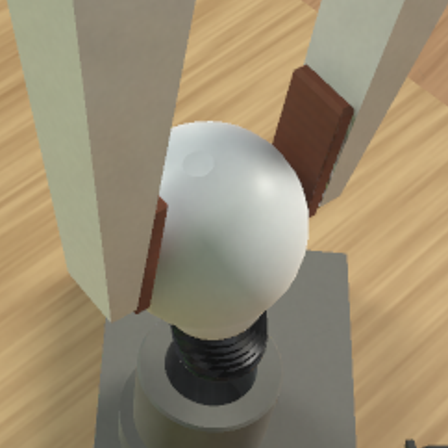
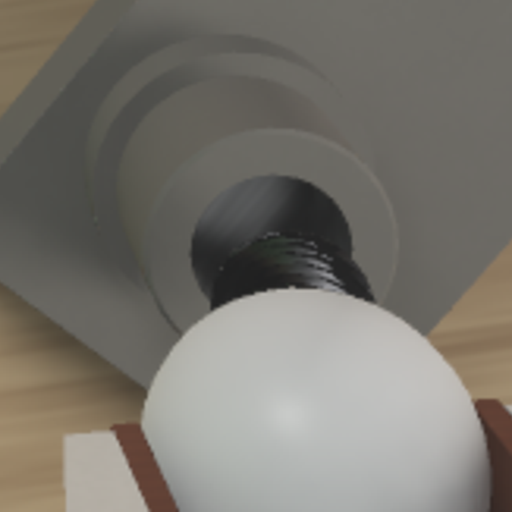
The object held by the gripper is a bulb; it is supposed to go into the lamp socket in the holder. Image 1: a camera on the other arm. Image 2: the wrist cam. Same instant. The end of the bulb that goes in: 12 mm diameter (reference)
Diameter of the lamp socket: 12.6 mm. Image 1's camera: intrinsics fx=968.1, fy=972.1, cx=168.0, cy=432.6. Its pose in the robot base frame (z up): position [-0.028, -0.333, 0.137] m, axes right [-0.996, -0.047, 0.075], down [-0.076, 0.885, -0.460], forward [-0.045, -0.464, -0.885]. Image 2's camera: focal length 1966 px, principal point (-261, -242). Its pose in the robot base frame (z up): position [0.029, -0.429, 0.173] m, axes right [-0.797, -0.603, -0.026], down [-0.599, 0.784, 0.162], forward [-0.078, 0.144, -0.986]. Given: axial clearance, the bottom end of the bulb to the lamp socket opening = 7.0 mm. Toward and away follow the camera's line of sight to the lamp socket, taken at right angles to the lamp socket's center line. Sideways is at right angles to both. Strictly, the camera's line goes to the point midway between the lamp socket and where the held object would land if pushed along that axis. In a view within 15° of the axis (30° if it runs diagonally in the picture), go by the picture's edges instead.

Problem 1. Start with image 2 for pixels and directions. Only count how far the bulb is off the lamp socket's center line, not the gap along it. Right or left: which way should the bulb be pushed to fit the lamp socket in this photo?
It should be pushed to the right.
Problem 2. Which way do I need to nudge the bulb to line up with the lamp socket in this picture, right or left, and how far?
Right, 1 mm
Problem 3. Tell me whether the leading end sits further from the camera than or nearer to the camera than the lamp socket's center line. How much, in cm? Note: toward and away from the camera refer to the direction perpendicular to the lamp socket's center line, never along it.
Further, 0.1 cm
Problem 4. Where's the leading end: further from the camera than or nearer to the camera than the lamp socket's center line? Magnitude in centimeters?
Further, 0.1 cm
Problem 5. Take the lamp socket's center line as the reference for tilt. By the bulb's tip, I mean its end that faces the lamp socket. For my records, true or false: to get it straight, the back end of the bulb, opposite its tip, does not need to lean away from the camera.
False
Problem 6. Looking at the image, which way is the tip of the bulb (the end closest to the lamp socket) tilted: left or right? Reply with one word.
right
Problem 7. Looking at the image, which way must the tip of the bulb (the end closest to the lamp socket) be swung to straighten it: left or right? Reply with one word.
left
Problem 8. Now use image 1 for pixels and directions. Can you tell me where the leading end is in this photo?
(221, 342)
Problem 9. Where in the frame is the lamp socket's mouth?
(211, 364)
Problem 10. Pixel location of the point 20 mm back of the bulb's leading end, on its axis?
(210, 255)
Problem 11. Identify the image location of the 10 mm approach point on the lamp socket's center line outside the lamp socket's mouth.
(220, 323)
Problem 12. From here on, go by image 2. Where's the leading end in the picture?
(291, 303)
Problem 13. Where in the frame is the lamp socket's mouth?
(271, 251)
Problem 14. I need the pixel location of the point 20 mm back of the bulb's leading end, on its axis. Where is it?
(306, 424)
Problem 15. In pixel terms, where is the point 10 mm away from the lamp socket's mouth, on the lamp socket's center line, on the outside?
(304, 307)
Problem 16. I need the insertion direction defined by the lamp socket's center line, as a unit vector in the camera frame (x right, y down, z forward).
[0.03, -0.16, 0.99]
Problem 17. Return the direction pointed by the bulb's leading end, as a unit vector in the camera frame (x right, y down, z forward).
[0.22, -0.12, 0.97]
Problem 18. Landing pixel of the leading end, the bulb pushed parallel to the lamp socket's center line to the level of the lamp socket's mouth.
(269, 264)
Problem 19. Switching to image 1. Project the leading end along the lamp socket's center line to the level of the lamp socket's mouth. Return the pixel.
(214, 371)
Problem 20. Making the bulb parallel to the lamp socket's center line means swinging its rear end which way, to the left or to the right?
Right
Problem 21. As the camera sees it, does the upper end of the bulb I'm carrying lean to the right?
No
